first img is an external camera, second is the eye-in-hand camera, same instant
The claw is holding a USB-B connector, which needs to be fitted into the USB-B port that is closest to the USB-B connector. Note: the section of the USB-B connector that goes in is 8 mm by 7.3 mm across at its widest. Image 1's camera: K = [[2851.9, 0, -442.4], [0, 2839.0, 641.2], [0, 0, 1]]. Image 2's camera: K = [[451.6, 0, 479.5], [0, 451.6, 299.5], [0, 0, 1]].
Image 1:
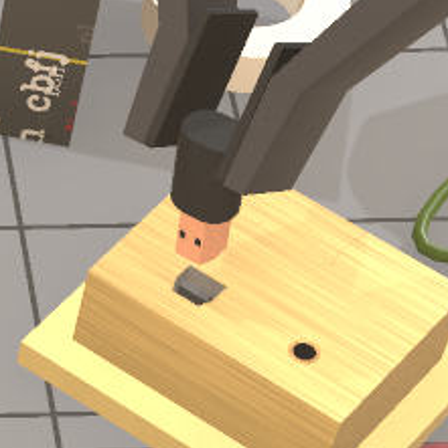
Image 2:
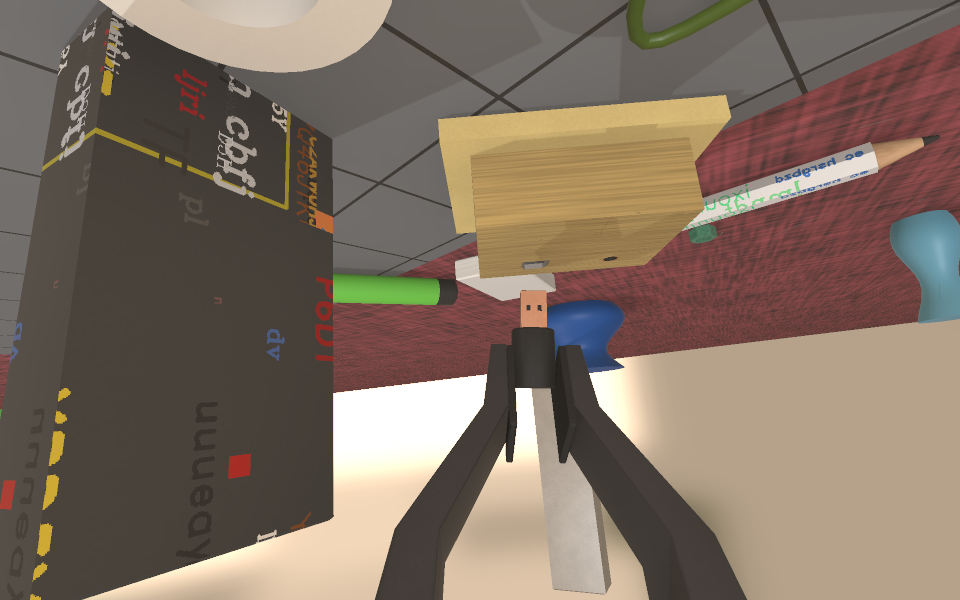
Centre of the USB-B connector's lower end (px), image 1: (198, 249)
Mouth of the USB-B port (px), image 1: (196, 287)
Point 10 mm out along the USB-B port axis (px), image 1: (206, 251)
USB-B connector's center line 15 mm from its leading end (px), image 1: (206, 191)
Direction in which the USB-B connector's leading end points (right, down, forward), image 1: [0.07, 0.62, 0.78]
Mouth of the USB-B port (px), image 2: (534, 265)
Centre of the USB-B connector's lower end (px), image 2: (532, 293)
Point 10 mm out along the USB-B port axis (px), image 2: (538, 294)
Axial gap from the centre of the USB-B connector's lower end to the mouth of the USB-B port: 9 mm
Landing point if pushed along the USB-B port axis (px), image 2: (529, 265)
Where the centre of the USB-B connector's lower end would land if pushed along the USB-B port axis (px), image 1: (188, 282)
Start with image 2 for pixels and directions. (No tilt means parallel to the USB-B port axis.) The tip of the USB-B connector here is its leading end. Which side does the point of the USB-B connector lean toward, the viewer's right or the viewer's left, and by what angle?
The viewer's right, 6°
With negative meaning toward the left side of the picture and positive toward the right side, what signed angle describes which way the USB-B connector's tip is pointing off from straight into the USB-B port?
+6°
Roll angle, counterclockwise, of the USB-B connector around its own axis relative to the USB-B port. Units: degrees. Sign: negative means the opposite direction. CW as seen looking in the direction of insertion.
-1
